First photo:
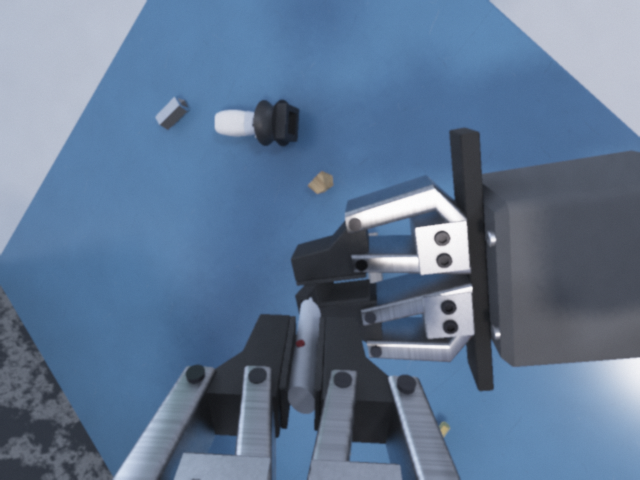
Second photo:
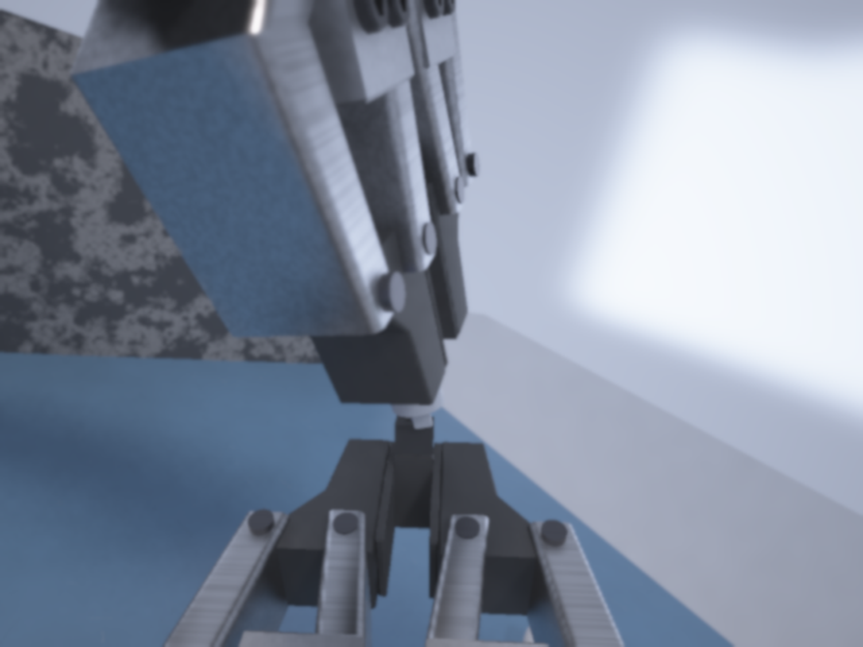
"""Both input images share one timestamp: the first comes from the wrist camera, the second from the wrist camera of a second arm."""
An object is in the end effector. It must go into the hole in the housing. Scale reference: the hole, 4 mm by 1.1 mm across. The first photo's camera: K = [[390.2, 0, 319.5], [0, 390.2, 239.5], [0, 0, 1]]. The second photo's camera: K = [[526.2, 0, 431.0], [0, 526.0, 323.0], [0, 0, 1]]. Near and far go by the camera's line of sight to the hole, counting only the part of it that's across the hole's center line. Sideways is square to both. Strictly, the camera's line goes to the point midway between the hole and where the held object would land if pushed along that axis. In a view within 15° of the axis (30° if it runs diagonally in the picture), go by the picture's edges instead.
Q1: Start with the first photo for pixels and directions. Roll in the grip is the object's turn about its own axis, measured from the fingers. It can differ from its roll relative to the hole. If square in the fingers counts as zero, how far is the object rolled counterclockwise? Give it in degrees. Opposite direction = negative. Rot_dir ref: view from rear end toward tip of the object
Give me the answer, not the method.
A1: 17
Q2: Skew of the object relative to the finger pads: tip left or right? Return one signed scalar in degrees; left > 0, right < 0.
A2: 0
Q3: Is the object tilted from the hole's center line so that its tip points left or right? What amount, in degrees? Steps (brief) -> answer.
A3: Tip at (311, 301)
30 mm back along its center line: (304, 368)
If it were straight, that would be at (269, 353)
The difference has a component of 37.1 px right
At about 3.55 px/mm, that's 37.1 / 3.55 = 10.5 mm
Its rear end leans asin(10.5 / 30) = 20° that way, so its tip points left
Answer: 20 degrees left
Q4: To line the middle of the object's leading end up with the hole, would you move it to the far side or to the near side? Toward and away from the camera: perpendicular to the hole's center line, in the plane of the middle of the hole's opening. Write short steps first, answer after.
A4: The first photo: tip at (311, 301), hole at (303, 305)
The second photo: tip at (423, 426), hole at (414, 420)
Let g be the gap along the axis, d the offset away from the first photo's camera, and s the offset to the right in the first photo
s ≈ 1.4 mm
In the first photo it looks -2.9 mm out along the axis: 0.65 g + 0.76 d - 0.01 s = -2.9
In the second photo it looks -1.1 mm out along the axis: 0.92 g + 0.3 d - 0.26 s = -1.1
Solving: g = 0.6 mm, d = -4.3 mm
Answer: far side
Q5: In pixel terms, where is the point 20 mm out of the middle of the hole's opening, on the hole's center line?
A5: (276, 337)
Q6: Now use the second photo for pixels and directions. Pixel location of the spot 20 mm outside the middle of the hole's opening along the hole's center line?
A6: (415, 326)
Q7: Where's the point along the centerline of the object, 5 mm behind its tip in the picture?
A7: (418, 407)
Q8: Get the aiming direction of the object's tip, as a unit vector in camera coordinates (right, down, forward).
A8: [0.18, 0.85, 0.50]
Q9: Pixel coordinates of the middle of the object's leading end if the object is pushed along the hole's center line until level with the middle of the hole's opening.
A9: (423, 428)
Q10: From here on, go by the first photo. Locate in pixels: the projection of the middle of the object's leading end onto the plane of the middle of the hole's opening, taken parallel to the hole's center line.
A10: (312, 300)
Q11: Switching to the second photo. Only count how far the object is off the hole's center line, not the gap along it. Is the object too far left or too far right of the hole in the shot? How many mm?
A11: Right, 1.9 mm
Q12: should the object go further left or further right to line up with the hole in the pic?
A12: further left
